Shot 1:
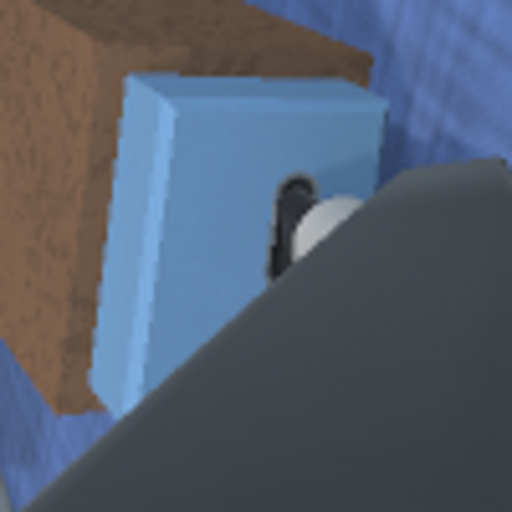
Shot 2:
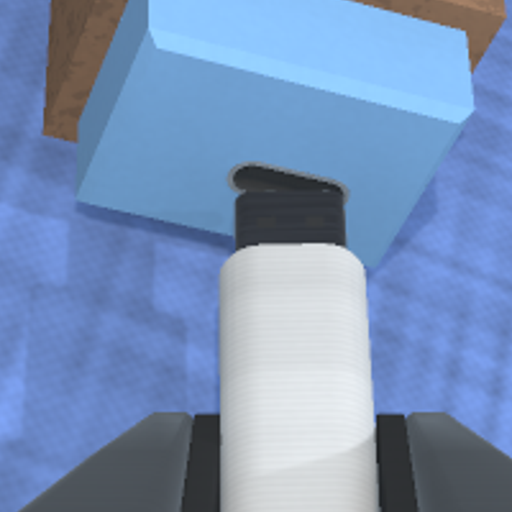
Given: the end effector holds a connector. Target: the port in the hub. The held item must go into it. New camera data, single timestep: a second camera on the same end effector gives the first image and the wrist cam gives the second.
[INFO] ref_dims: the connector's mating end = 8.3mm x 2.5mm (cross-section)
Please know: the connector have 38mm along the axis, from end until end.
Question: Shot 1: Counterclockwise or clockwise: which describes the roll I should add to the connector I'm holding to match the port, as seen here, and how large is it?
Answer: Clockwise, 20.8°.
